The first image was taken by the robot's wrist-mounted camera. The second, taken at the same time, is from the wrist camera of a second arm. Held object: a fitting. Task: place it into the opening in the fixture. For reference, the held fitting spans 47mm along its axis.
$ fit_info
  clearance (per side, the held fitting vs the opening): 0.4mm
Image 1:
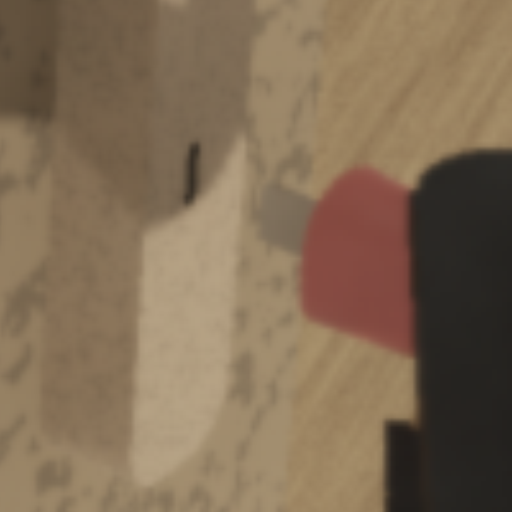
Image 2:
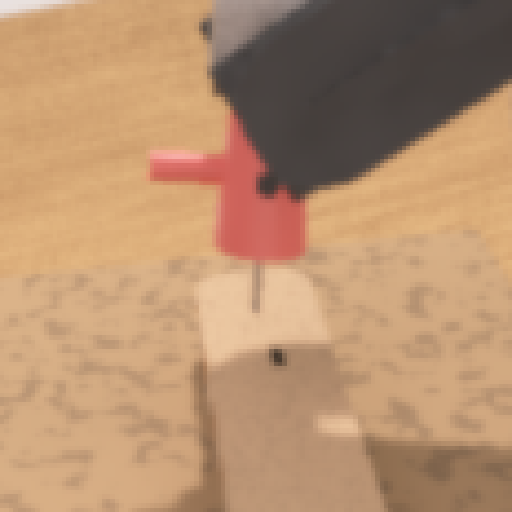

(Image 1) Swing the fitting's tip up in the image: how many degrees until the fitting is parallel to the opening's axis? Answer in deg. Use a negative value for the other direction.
-4
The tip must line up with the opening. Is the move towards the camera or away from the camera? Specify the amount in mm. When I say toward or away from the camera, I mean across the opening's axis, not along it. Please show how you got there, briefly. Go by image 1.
Image 1: tip at [263, 208], opening at [192, 174]
Image 2: tip at [254, 306], opening at [277, 356]
Let g be the gap along the axis, d the offset away from image 1's camera, and s the offset downward in image 1
s ≈ 0.8 mm
In image 1 it looks 7.0 mm out along the axis: 0.89 g + 0.46 d = 7.0
In image 2 it looks -2.5 mm across the axis (right is positive): -0.9 d + 0.44 s = -2.5
Solving: g = 6.2 mm, d = 3.2 mm
Answer: 3.2 mm towards
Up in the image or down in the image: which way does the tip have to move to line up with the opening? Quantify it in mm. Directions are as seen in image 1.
0.8 mm up
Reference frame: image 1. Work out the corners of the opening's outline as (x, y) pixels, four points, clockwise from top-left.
[188, 147], [199, 140], [195, 201], [184, 209]
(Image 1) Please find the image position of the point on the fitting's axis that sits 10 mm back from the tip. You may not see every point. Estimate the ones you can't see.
[352, 248]
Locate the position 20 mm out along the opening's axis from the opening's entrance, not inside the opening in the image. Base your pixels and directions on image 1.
[389, 241]
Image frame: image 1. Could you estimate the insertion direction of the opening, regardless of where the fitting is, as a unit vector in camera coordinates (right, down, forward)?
[-0.87, -0.20, 0.45]
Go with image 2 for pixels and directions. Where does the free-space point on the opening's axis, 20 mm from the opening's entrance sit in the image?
[266, 209]
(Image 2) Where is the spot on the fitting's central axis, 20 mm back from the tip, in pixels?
[265, 155]
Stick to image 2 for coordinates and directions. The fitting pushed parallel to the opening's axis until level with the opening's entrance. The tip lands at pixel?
[258, 350]
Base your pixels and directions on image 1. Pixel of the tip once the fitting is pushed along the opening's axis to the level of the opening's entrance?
[204, 188]
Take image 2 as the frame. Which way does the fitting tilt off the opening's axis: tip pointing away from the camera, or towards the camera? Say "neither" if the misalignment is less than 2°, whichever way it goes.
neither
